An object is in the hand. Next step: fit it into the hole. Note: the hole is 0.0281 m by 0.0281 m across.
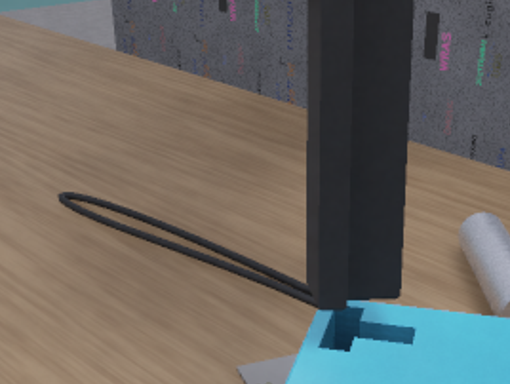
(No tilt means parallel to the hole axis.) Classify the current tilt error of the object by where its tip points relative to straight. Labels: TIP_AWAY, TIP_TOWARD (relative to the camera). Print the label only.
TIP_TOWARD
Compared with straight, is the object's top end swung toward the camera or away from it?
The top end is swung away from the camera.
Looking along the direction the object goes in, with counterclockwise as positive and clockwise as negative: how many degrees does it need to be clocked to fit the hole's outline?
-20°
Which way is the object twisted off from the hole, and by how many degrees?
Counterclockwise, 20°
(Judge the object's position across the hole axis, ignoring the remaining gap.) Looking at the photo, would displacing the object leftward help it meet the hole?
No
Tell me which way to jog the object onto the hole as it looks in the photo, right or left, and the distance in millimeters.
Right, 5.5 millimeters
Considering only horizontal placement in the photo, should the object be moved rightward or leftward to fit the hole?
It should be moved rightward.
